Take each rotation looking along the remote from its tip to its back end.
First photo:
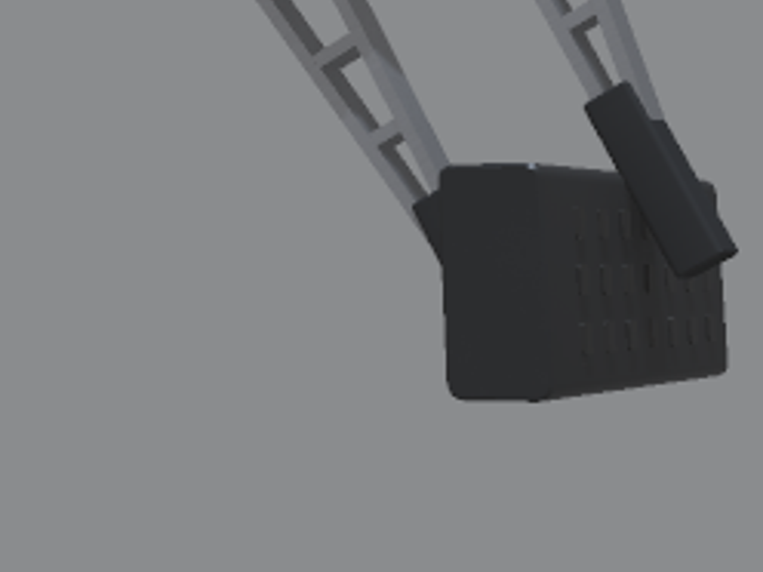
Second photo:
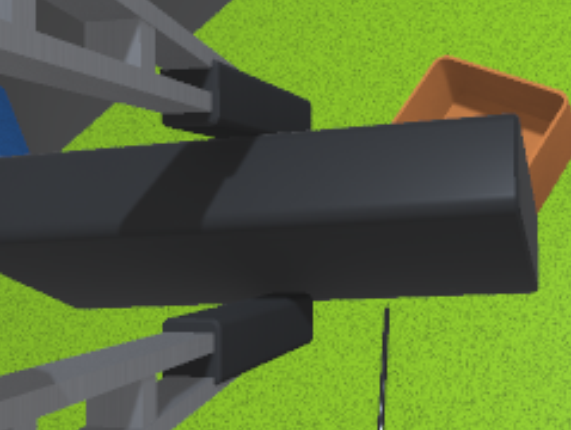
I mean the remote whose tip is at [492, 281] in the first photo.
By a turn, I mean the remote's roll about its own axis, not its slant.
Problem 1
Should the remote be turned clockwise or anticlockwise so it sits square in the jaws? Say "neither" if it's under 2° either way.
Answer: anticlockwise
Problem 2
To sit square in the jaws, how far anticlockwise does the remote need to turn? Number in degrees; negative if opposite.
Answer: 26
